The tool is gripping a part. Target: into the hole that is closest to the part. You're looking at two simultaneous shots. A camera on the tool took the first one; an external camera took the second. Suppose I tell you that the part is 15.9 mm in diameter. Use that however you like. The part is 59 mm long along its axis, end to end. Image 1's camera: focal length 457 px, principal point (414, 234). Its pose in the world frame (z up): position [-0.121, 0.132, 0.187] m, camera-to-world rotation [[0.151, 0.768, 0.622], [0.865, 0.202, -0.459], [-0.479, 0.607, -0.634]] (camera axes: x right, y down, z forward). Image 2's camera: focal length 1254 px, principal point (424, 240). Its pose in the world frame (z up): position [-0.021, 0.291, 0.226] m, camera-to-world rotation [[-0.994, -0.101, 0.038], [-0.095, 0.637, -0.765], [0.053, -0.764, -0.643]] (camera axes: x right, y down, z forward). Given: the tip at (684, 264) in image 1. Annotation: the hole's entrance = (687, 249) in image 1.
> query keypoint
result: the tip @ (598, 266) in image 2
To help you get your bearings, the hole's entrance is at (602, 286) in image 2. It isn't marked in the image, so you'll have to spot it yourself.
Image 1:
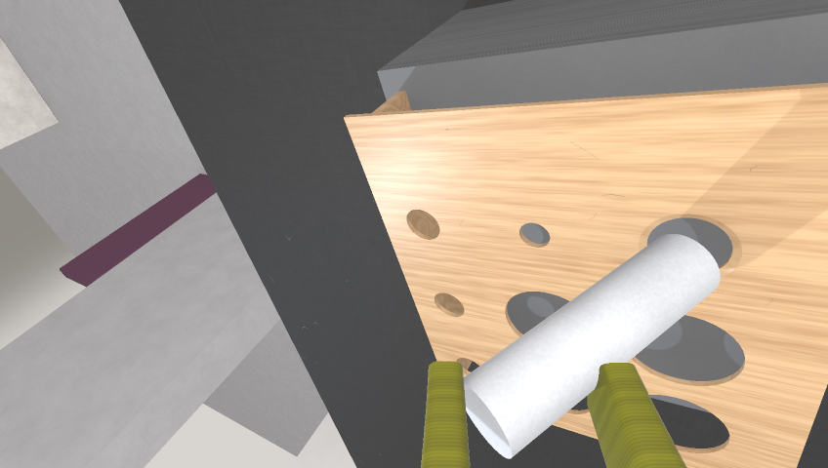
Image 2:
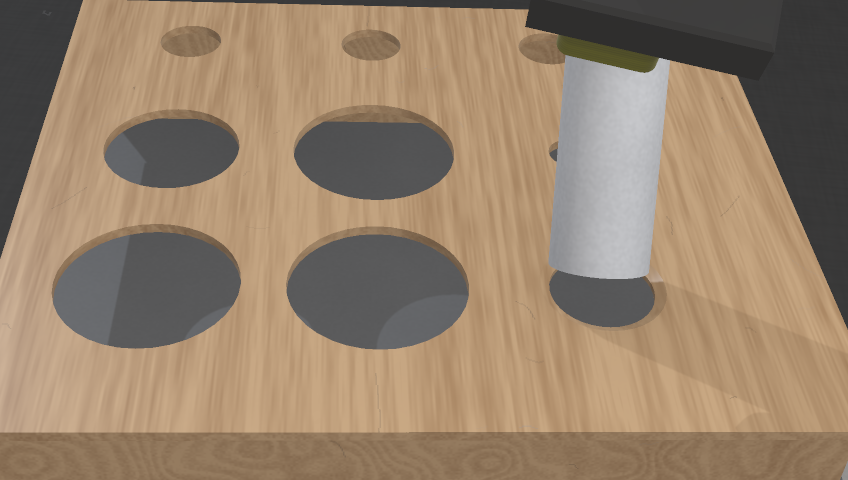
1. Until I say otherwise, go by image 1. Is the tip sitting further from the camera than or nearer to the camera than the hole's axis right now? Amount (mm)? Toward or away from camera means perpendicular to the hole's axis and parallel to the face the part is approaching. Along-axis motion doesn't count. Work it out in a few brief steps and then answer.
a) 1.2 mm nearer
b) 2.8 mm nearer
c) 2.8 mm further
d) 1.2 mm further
Image 1: tip at (684, 264), hole at (687, 249)
Image 2: tip at (598, 266), hole at (602, 286)
Let g be the gap along the axis, d the offset away from image 1's camera, and s the offset to the right in image 1
s ≈ -0.2 mm
In image 1 it looks 3.4 mm out along the axis: 0.64 g + 0.77 d = 3.4
In image 2 it looks 2.9 mm out along the axis: 0.75 g - 0.15 d - 0.64 s = 2.9
Solving: g = 3.9 mm, d = 1.2 mm
Answer: d
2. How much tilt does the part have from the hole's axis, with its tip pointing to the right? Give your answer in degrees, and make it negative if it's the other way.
+28
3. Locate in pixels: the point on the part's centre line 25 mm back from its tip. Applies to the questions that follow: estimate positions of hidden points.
(608, 322)
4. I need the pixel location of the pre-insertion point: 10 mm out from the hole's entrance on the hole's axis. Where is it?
(682, 278)
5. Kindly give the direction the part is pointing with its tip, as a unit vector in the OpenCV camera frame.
[0.82, -0.46, 0.32]
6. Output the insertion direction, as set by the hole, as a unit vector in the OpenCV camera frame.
[0.48, -0.61, 0.63]
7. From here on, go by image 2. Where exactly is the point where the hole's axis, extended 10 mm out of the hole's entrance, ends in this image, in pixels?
(612, 238)
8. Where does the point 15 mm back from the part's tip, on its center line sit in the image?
(607, 173)
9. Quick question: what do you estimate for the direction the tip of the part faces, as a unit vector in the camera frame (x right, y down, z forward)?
[-0.06, 0.98, 0.21]
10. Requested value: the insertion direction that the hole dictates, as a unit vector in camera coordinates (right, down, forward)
[-0.05, 0.76, 0.64]
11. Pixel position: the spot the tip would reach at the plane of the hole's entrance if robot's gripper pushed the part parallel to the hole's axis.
(595, 284)
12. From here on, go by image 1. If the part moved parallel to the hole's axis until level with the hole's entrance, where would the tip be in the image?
(685, 253)
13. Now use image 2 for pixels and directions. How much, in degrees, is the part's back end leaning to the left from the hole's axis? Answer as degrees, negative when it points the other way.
+5
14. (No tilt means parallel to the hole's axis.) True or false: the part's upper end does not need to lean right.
false
